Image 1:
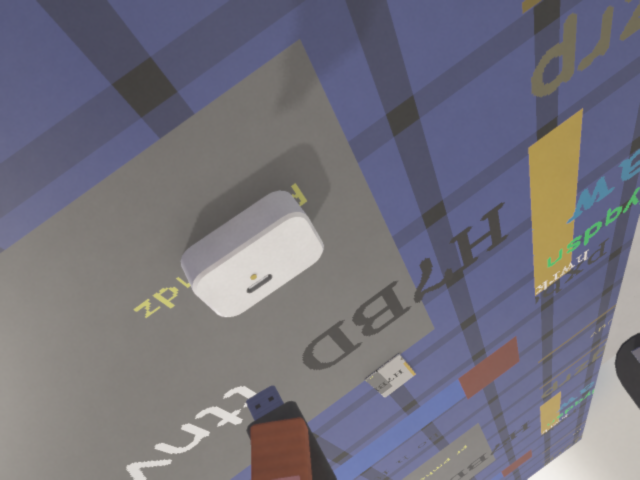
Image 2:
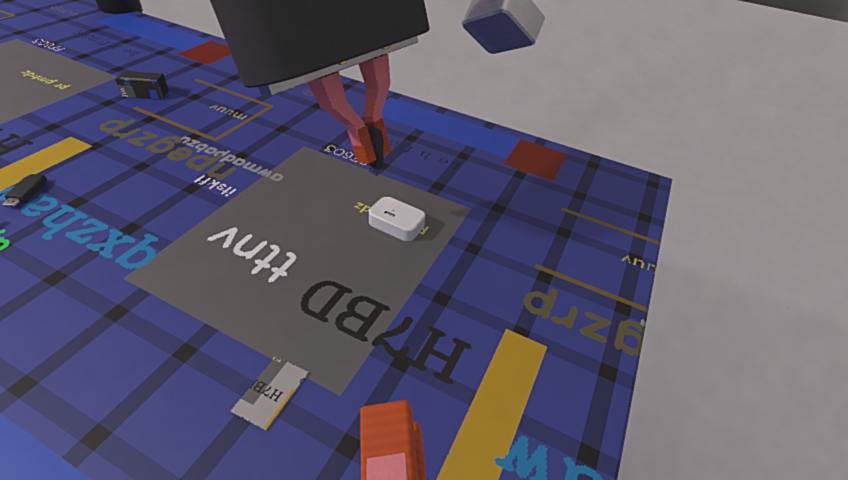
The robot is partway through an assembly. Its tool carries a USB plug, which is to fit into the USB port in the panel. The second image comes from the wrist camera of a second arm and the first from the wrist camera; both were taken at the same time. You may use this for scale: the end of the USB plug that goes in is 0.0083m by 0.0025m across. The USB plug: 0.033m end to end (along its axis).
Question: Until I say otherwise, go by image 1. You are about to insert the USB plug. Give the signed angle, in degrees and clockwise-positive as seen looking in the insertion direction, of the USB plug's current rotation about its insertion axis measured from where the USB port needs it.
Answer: +11°

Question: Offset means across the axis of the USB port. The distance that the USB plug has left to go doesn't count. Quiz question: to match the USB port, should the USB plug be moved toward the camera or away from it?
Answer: Toward it

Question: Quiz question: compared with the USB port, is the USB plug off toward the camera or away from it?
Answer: Away from it

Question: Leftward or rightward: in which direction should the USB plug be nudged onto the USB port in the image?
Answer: Rightward

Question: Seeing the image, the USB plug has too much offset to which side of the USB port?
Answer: The left

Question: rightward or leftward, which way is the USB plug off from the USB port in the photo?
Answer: leftward
